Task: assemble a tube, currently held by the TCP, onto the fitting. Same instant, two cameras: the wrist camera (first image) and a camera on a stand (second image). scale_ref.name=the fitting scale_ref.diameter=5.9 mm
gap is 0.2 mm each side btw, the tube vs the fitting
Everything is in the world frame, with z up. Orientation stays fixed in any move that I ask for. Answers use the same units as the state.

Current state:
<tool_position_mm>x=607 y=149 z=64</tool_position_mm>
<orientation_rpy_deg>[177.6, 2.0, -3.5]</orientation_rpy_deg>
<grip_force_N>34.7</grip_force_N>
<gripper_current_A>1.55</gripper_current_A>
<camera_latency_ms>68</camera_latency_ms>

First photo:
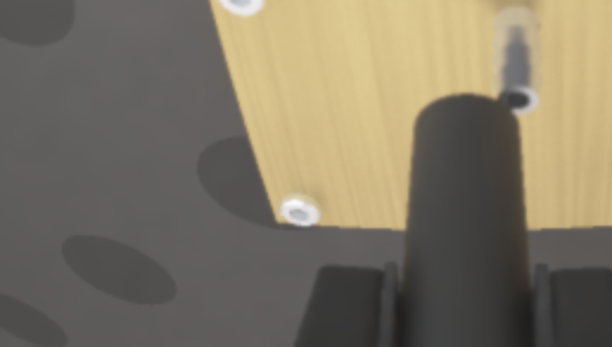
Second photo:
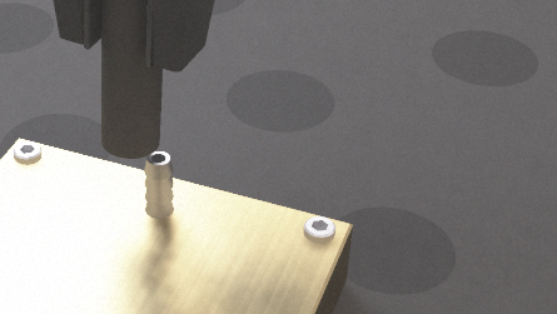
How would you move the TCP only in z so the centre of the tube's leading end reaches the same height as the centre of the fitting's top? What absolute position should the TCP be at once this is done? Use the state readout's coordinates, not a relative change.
x=607 y=149 z=61
